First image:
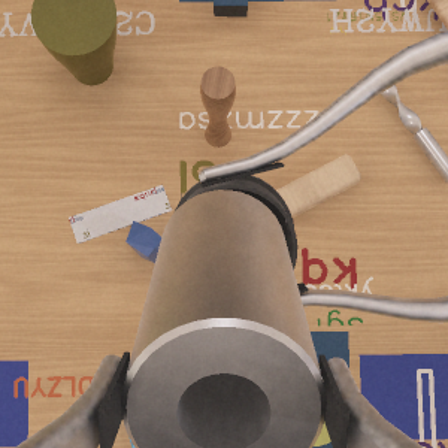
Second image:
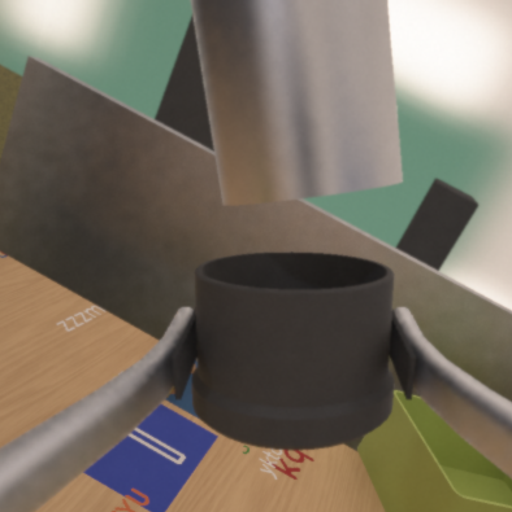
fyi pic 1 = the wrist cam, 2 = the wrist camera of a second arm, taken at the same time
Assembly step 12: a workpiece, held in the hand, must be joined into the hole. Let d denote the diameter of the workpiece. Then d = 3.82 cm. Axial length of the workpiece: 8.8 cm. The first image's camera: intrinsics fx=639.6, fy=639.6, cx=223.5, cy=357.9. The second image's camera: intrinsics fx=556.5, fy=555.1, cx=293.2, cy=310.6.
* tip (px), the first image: (223,252)
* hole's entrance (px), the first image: (232,251)
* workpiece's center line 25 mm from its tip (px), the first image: (223,284)
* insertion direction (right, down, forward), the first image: [0.01, -0.35, 0.93]
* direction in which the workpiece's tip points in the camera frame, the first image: [0.00, -0.48, 0.87]
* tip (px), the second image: (311,192)
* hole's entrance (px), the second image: (294,268)
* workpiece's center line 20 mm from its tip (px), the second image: (300,93)
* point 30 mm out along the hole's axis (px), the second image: (296,122)
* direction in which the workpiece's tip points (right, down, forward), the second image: [0.13, 0.96, 0.25]
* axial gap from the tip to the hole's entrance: 16 mm
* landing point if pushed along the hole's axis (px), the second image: (310,266)
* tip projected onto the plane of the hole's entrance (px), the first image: (223,242)
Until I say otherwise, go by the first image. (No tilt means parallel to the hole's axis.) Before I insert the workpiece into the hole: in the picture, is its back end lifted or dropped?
Dropped
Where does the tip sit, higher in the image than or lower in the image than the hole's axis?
higher
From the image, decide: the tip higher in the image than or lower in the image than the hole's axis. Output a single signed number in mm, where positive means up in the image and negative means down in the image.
3
